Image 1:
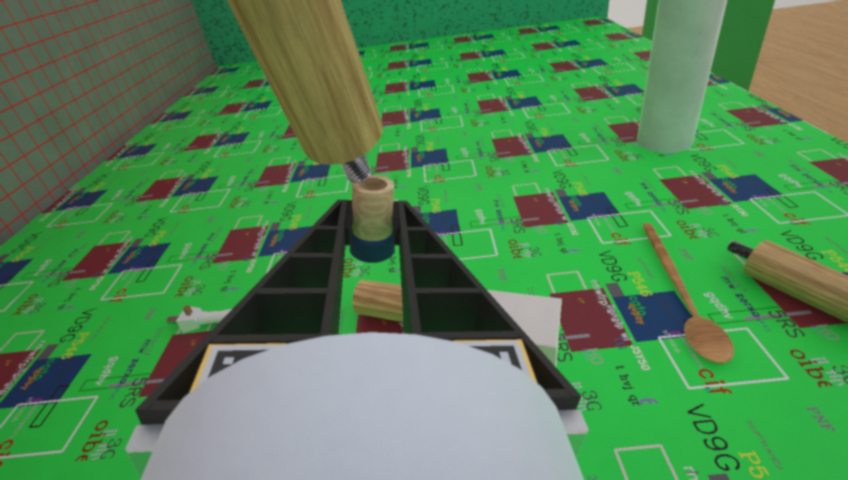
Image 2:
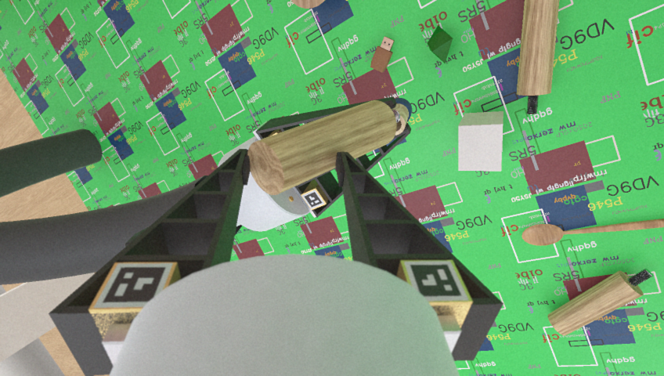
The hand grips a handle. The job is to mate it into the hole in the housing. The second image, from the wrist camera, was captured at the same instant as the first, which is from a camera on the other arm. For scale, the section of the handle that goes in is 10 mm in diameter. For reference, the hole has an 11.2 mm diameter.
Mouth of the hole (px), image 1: [372, 184]
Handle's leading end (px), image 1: [359, 174]
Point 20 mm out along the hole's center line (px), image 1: [373, 134]
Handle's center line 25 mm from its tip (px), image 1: [338, 124]
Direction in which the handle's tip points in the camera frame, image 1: [0.18, 0.58, 0.79]
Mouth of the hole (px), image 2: [393, 124]
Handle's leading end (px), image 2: [394, 116]
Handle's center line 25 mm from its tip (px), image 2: [373, 125]
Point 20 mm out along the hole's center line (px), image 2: [388, 135]
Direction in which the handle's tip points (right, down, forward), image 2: [0.66, -0.36, 0.66]
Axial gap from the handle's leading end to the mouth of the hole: 2 mm
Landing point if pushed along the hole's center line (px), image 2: [394, 115]
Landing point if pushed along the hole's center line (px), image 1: [359, 179]
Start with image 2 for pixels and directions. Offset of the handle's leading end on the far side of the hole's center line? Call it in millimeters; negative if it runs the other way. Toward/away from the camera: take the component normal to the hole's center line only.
-7
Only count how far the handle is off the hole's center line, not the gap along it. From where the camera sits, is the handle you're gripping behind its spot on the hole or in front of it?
In front
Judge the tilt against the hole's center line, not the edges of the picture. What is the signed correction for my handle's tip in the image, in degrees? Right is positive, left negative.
-24.6°
